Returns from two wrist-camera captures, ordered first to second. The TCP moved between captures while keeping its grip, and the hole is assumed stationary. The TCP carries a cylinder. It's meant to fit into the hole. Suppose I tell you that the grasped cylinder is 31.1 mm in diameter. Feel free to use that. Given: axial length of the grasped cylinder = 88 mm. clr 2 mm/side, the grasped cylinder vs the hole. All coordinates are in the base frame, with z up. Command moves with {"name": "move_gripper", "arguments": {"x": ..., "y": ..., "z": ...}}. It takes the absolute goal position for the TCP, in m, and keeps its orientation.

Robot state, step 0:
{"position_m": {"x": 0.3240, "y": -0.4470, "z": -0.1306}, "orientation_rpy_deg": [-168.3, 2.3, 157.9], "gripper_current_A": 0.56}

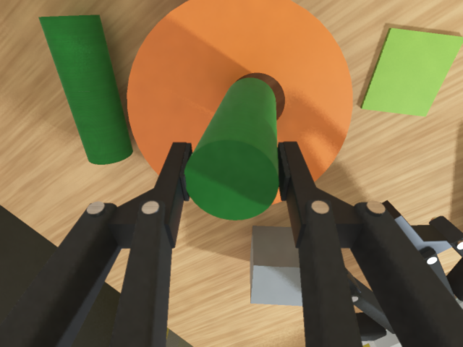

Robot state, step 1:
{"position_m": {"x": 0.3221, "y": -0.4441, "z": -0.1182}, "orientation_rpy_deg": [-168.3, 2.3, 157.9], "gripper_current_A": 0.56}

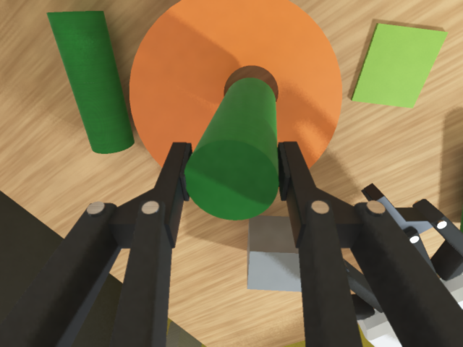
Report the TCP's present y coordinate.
-0.4441 m

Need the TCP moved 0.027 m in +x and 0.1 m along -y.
{"name": "move_gripper", "arguments": {"x": 0.3491, "y": -0.5441, "z": -0.1182}}
